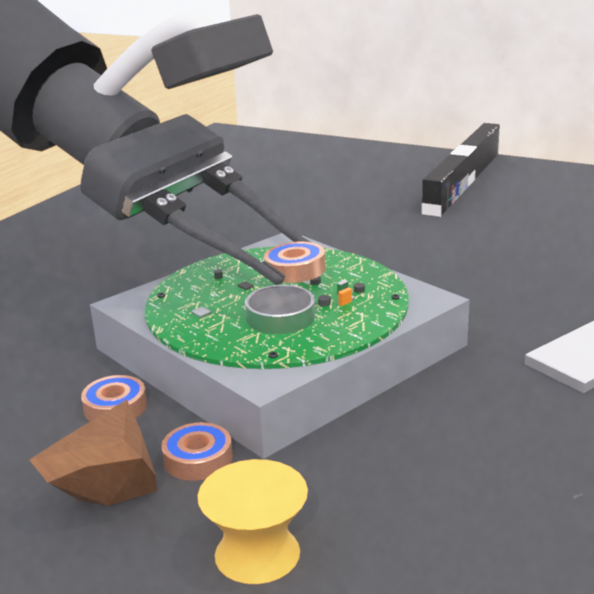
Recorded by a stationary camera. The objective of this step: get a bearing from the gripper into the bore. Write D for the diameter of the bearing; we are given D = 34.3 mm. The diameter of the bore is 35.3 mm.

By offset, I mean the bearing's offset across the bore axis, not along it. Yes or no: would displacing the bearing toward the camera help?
Yes
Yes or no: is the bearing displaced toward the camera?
No
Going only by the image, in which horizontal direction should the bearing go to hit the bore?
Leftward
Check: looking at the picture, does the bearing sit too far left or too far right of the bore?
Too far right
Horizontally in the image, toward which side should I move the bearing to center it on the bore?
The left.
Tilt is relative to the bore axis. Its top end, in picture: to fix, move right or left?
right
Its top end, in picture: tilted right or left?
left
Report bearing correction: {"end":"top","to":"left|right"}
{"end":"top","to":"right"}
